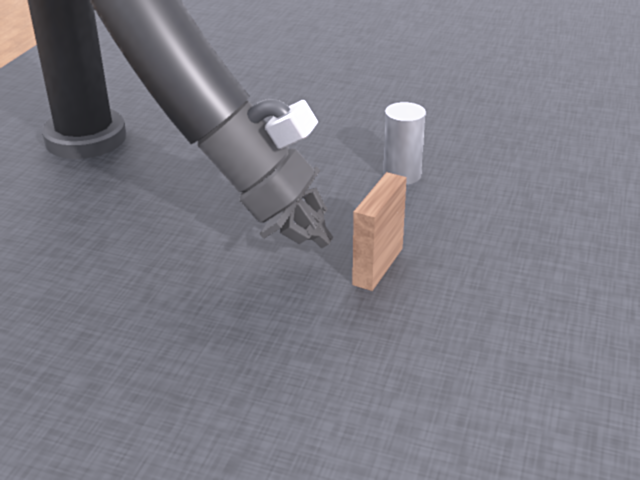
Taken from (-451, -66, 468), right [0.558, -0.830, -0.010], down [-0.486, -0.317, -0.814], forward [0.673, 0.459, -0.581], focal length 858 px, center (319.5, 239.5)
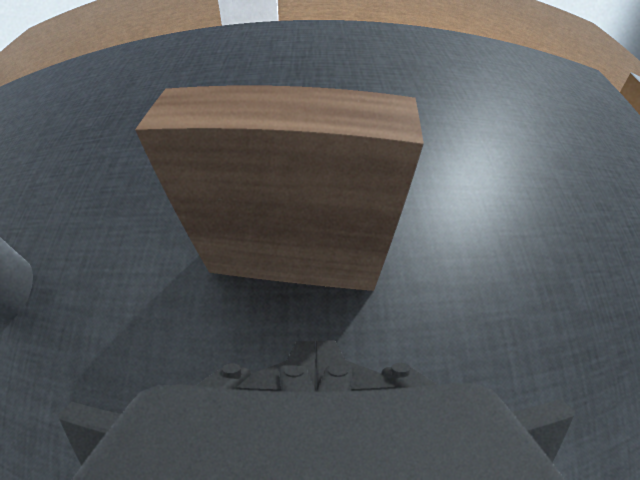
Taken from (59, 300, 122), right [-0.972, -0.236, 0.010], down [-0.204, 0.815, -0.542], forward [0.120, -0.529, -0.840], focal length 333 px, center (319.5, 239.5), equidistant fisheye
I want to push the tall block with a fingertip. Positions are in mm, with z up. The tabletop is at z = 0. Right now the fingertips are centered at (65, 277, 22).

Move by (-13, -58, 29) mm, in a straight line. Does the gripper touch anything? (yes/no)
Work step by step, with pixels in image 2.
Path of the gripper's tip: (316, 354) to (399, 158)
Height above the table: 22 mm to 52 mm
After 35 mm, a finger hits the tall block at (381, 232).
Answer: yes

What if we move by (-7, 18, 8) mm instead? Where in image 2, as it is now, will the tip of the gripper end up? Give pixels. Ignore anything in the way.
(325, 417)
